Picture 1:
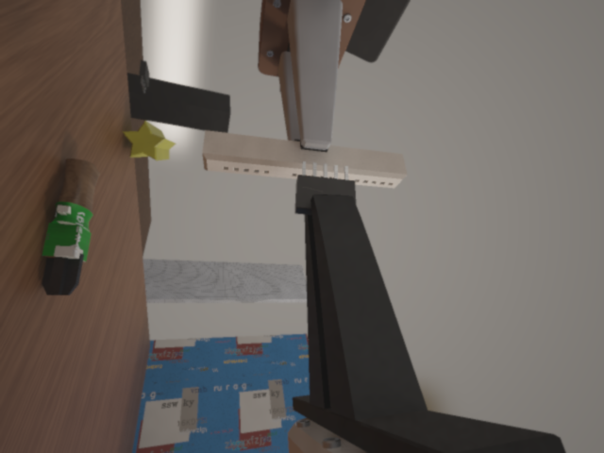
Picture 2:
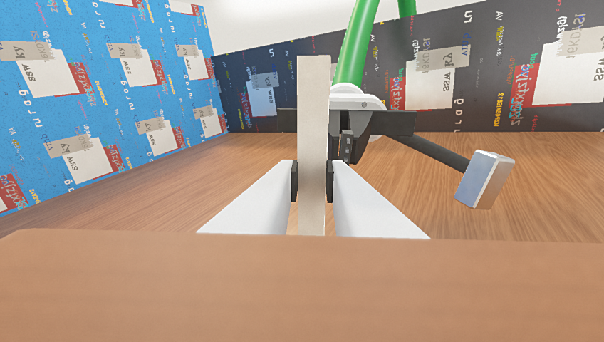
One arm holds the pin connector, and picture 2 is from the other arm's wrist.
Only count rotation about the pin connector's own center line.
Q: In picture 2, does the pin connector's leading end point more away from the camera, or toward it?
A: Toward
